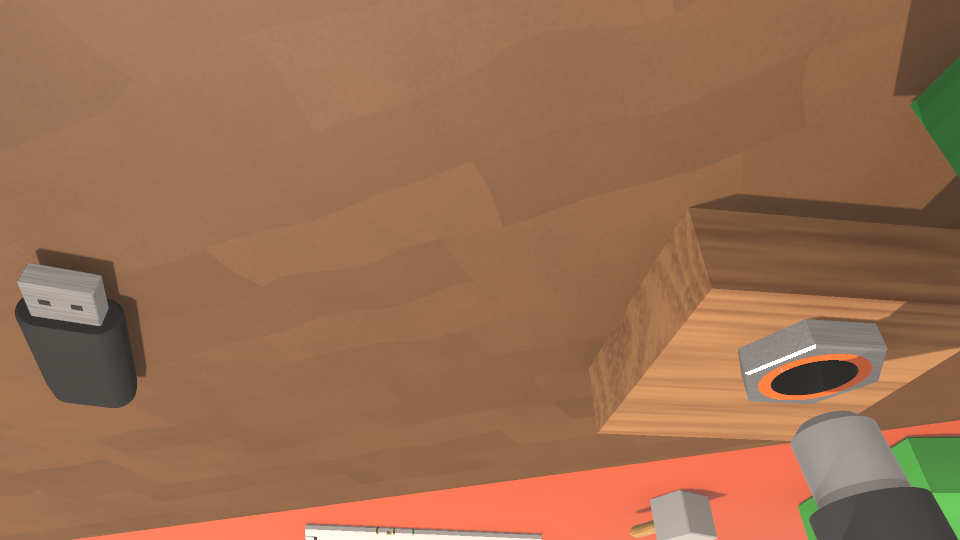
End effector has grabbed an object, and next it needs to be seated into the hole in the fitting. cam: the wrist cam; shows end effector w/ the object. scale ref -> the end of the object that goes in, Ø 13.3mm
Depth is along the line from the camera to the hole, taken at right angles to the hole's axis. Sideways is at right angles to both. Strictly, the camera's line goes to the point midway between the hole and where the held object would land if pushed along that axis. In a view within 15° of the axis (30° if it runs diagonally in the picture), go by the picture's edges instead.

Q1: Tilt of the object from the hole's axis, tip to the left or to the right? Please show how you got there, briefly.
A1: Tip at (827, 424)
10 mm back along its center line: (856, 483)
If it were straight, that would be at (850, 485)
The difference has a component of 6.7 px to the right
At about 7.19 px/mm, that's 6.7 / 7.19 = 0.9 mm
Its back end leans asin(0.9 / 10) = 5° that way, so its tip points to the left
So: Left
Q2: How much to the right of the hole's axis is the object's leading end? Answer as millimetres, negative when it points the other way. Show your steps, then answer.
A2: Tip at (827, 424), hole at (813, 378)
Gap along the axis ≈ 7.9 mm
Pushed straight in, it lands at (811, 380)
Its miss has a component of 2.8 px to the left
Scale that way ≈ 6.38 px/mm
Offset = 2.8 / 6.38 = 0.4 mm
So: -0.4
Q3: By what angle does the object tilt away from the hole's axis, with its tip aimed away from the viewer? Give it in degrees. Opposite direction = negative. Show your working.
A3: Tip at (827, 424)
10 mm back along its center line: (856, 483)
If it were straight, that would be at (850, 485)
The difference has a component of 0.9 px toward the viewer
At about 1.7 px/mm, that's 0.9 / 1.7 = 0.5 mm
Its back end leans asin(0.5 / 10) = 3° that way, so its tip points away from the viewer
So: 3
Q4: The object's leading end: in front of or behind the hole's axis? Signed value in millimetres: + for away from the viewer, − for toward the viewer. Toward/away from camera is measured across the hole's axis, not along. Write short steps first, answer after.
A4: Tip at (827, 424), hole at (813, 378)
Gap along the axis ≈ 7.9 mm
Pushed straight in, it lands at (811, 380)
Its miss has a component of 1.9 px away from the viewer
Scale that way ≈ 2.27 px/mm
Offset = 1.9 / 2.27 = 0.8 mm
So: 0.8
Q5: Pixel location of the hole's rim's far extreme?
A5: (818, 392)
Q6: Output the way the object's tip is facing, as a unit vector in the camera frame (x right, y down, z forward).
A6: [-0.06, -0.74, 0.66]
